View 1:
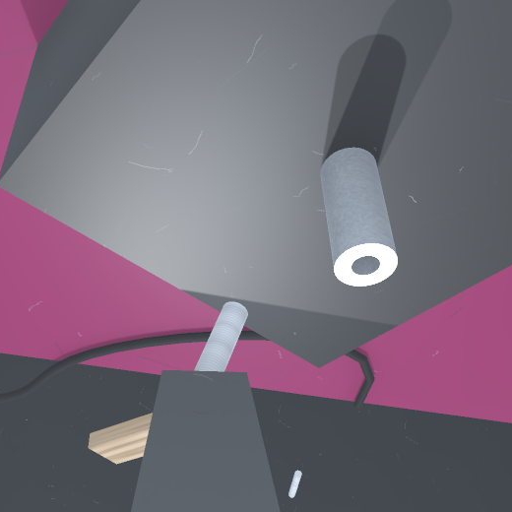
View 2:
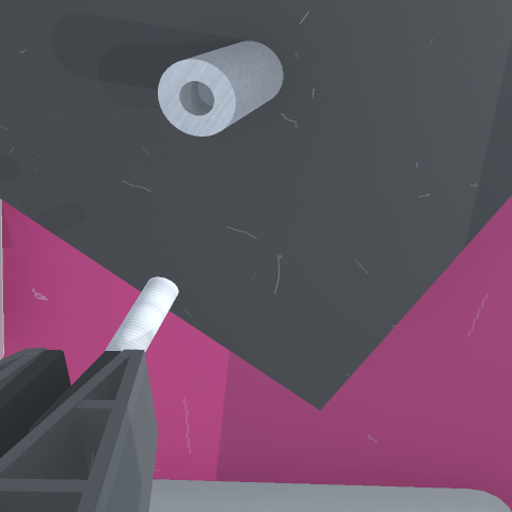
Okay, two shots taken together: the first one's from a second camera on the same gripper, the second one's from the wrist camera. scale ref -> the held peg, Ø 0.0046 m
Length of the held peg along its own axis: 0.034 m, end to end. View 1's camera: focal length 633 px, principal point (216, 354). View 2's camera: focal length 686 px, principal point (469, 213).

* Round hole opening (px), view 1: (365, 265)
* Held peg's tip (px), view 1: (235, 311)
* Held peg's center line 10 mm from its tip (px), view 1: (217, 352)
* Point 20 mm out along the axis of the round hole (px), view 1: (380, 348)
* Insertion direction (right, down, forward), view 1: [0.00, -0.82, 0.57]
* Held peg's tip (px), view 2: (163, 288)
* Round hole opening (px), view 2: (196, 98)
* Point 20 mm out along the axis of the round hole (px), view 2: (138, 125)
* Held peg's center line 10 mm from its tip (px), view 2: (133, 338)
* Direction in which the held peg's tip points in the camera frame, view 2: [0.07, -0.62, 0.78]
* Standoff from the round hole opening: 0.015 m
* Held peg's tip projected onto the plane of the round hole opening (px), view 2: (199, 250)
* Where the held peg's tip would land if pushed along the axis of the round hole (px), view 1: (234, 250)
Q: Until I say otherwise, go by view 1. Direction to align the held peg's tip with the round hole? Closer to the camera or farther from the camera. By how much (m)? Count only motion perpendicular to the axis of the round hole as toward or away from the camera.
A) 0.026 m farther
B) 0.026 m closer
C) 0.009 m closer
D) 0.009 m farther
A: D
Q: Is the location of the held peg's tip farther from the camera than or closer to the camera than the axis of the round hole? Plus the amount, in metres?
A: Closer, 0.009 m
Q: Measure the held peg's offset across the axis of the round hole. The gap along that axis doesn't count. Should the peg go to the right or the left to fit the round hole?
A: It should go to the right.
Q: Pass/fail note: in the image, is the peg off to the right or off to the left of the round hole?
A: Off to the left
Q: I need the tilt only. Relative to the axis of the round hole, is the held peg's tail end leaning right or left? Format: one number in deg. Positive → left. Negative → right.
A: 18
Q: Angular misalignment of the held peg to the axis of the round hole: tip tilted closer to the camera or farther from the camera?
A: Farther
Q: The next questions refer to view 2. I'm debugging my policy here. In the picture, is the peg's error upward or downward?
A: Downward
